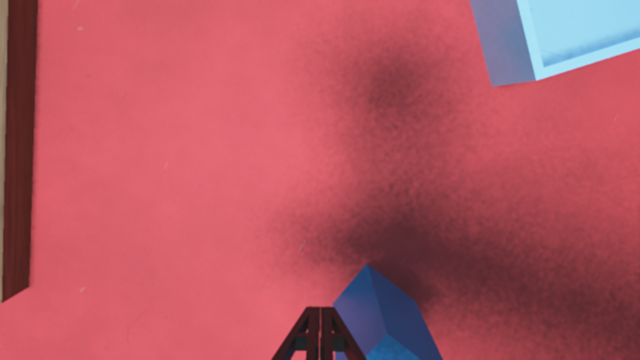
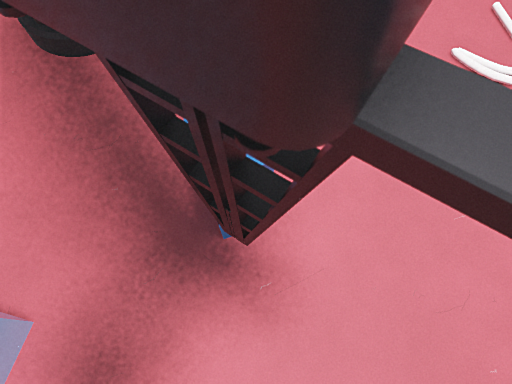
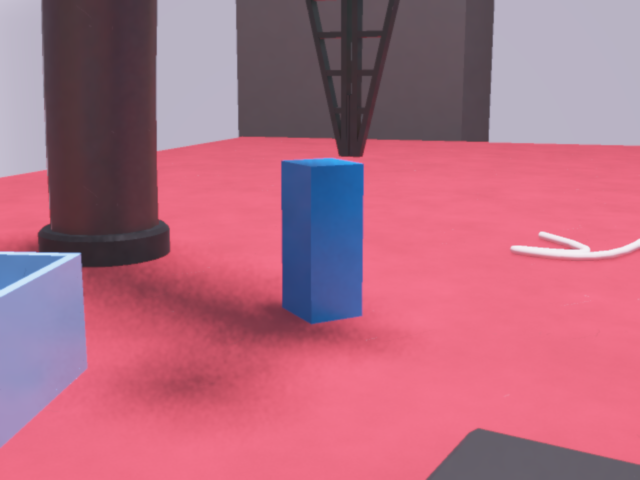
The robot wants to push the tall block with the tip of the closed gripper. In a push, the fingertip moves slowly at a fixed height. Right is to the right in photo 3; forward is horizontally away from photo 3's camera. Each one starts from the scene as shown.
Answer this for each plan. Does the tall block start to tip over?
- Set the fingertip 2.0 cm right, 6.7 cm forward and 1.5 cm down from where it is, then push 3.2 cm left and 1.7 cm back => Yes
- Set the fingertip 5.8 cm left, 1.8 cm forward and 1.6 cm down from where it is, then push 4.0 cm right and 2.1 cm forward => Yes
